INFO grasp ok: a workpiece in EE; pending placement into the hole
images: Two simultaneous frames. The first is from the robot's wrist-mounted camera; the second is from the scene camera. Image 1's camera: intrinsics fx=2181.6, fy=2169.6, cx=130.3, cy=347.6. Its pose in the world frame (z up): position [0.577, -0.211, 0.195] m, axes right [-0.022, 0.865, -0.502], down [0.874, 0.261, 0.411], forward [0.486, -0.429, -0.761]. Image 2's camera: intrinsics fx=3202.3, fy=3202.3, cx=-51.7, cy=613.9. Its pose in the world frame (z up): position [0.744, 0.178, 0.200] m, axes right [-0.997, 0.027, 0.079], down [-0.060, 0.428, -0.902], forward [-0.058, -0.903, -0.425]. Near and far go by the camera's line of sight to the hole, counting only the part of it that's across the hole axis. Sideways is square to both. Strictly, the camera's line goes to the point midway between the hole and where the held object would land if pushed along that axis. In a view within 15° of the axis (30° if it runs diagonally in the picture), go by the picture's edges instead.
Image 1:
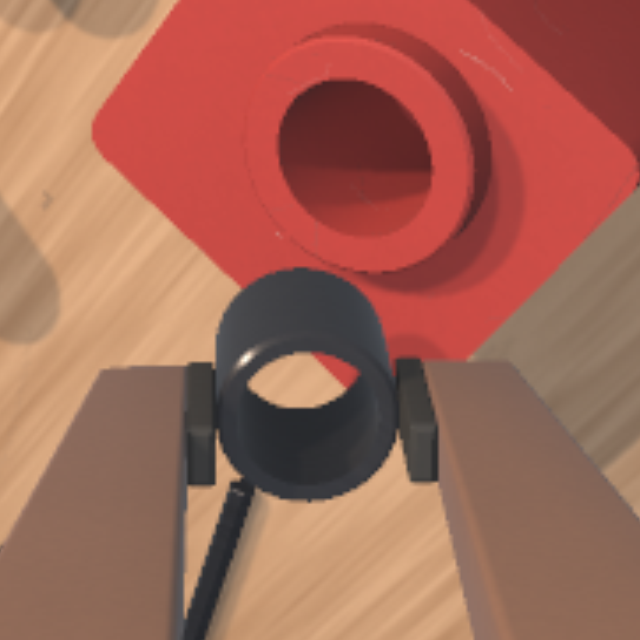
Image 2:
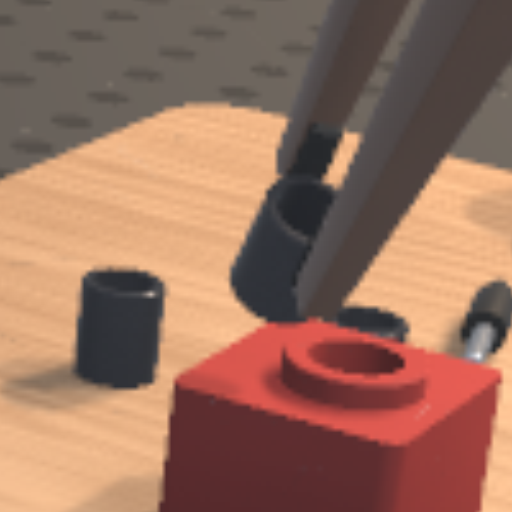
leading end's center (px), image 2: [275, 287]

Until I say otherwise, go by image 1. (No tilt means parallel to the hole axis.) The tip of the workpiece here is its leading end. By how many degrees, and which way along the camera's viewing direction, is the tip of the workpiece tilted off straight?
26° away from the camera

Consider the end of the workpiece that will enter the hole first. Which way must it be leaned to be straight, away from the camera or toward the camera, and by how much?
Toward the camera, 26°
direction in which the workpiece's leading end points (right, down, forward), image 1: [0.04, -0.34, 0.94]
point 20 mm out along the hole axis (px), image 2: [373, 233]
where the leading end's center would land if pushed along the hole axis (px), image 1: [351, 300]
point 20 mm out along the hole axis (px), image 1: [249, 243]
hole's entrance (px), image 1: [353, 159]
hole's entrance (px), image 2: [356, 357]
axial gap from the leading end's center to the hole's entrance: 1.06 cm
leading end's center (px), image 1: [299, 347]
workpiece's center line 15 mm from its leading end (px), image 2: [308, 221]

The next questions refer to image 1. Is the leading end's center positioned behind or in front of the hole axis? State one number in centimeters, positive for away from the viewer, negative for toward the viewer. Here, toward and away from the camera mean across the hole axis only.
1.02

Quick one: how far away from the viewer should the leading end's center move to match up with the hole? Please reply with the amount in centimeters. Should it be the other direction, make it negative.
-1.02
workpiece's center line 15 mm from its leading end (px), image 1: [306, 409]
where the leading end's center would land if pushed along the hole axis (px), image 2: [267, 353]

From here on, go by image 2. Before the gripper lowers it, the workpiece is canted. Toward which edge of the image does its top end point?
Right

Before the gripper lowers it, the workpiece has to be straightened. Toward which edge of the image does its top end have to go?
Left
